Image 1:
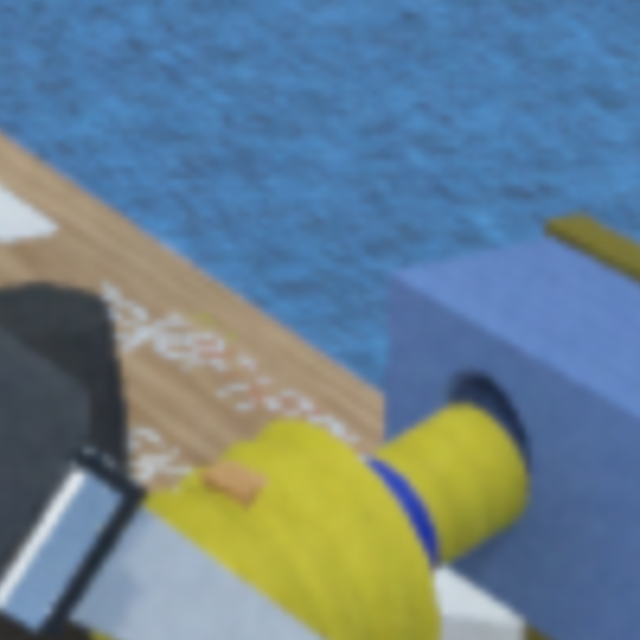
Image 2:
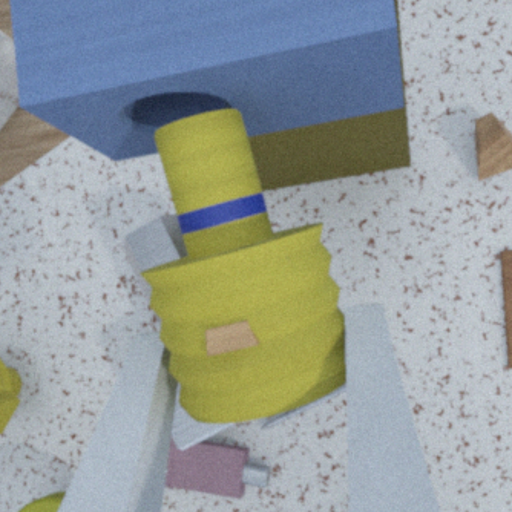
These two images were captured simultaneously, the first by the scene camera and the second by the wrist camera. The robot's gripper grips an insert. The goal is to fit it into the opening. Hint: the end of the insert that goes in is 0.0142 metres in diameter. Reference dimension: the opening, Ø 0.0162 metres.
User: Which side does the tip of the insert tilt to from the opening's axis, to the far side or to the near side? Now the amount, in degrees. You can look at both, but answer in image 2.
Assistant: Near side, 11.8°
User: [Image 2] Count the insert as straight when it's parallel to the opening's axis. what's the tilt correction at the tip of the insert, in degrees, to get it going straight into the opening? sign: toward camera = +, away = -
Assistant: -11.8°
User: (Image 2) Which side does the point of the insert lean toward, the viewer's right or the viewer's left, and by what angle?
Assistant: The viewer's left, 9.7°
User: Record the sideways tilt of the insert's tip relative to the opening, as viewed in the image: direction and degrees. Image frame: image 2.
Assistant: Left, 9.7°
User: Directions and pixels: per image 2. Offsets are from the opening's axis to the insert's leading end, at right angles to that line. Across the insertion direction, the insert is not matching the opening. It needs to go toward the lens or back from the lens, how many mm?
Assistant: Back from the lens, 1.3 mm.
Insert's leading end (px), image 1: (486, 461)
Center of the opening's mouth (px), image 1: (482, 449)
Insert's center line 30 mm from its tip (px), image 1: (275, 589)
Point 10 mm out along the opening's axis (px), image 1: (406, 467)
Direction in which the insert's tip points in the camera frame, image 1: [0.80, -0.41, 0.44]
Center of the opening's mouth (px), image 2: (176, 114)
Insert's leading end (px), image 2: (196, 121)
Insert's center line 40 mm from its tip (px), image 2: (263, 361)
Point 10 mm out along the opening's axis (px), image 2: (182, 175)
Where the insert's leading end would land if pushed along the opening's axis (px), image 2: (195, 109)
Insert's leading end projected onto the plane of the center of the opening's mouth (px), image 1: (500, 458)
